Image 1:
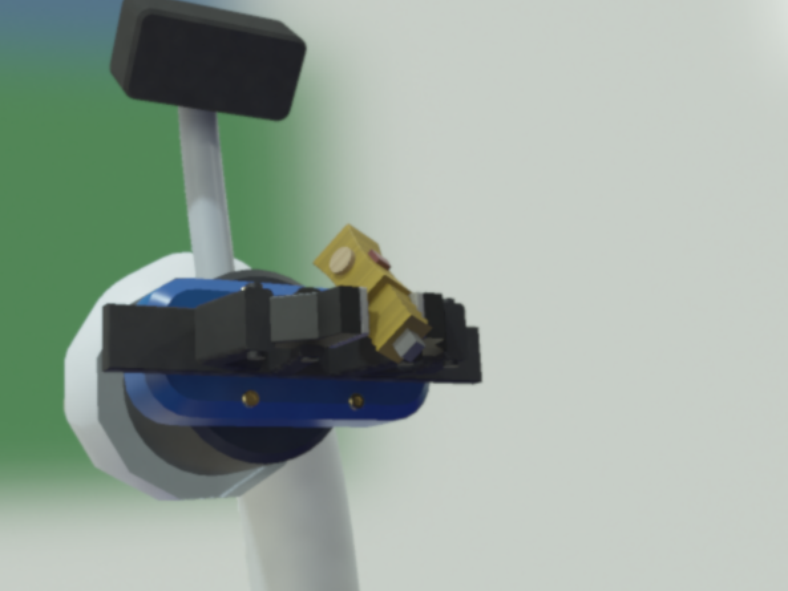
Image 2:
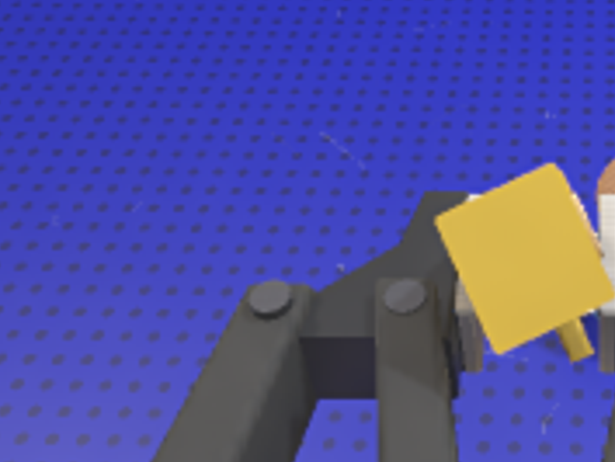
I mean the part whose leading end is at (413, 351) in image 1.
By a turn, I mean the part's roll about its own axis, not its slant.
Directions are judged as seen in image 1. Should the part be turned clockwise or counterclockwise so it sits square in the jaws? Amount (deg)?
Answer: Counterclockwise, 25.2°
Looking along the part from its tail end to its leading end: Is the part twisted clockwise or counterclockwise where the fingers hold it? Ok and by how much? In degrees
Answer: Counterclockwise, 25.2°
